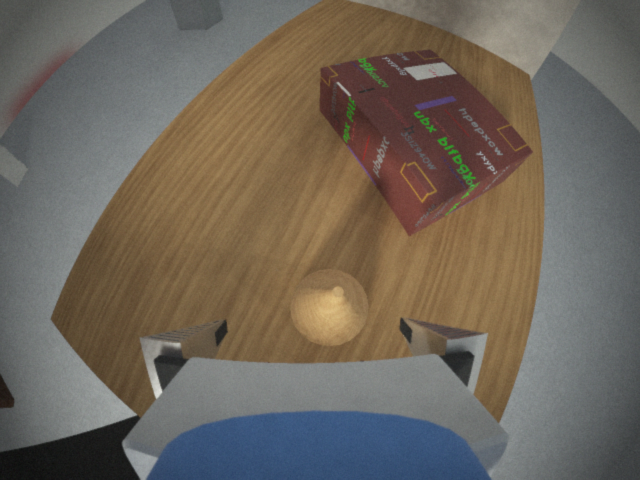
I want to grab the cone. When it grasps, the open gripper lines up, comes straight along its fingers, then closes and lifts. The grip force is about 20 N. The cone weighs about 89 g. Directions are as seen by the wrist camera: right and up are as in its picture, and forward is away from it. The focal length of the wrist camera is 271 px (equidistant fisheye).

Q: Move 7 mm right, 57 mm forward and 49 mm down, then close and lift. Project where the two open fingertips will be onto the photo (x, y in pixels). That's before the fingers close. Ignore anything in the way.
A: (261, 360) and (385, 357)

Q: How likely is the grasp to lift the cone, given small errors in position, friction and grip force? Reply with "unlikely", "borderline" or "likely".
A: unlikely

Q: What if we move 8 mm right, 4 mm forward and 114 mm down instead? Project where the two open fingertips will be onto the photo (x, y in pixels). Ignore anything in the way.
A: (256, 457) and (393, 453)

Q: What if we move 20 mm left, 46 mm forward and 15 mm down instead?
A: (223, 324) and (356, 325)

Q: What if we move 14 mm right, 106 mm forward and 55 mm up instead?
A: (275, 237) and (383, 236)

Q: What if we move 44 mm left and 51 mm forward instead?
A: (198, 303) and (326, 305)

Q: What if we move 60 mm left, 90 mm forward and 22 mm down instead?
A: (201, 315) and (307, 318)

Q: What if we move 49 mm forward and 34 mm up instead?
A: (246, 263) and (383, 262)

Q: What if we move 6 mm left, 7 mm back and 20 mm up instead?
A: (211, 295) and (395, 294)

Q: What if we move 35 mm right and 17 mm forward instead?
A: (286, 320) and (439, 313)
